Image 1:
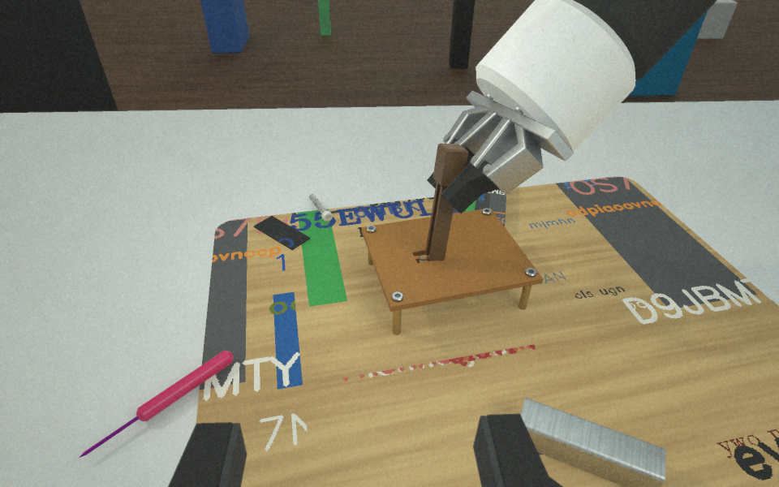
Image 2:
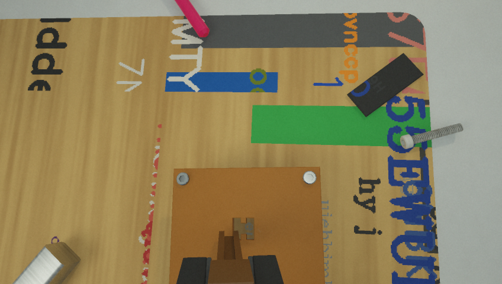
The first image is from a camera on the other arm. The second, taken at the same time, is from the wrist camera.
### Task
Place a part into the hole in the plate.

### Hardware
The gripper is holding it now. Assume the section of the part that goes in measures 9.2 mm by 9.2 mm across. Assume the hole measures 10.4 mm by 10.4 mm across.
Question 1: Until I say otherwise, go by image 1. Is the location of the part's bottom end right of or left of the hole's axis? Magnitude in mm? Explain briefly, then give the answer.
Tip at (434, 257), hole at (423, 256)
Gap along the axis ≈ 3.5 mm
Pushed straight in, it lands at (434, 261)
Its miss has a component of 11.6 px right
Scale that way ≈ 1.64 px/mm
Offset = 11.6 / 1.64 = 7.1 mm
=> Right, 7.1 mm

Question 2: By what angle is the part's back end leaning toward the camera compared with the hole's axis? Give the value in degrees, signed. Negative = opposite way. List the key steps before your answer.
If it were straight, the part would be seen about 50° from end-on
It's seen about 63° from end-on
Its back end leans 63 - 50 = 13° away from the camera, so its tip points toward the camera
=> -13

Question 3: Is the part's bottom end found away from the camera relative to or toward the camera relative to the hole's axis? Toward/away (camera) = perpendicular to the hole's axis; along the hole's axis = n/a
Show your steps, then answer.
Tip at (434, 257), hole at (423, 256)
Gap along the axis ≈ 3.5 mm
Pushed straight in, it lands at (434, 261)
Its miss has a component of 4.7 px toward the camera
Scale that way ≈ 1.05 px/mm
Offset = 4.7 / 1.05 = 4.5 mm
=> Toward
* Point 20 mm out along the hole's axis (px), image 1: (424, 230)
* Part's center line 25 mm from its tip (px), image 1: (441, 219)
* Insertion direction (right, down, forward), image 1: [-0.01, 0.78, 0.62]
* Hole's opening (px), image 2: (243, 229)
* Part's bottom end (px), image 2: (228, 240)
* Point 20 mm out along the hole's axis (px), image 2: (237, 232)
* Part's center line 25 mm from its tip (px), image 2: (229, 256)
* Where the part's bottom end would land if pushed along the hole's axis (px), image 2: (229, 239)
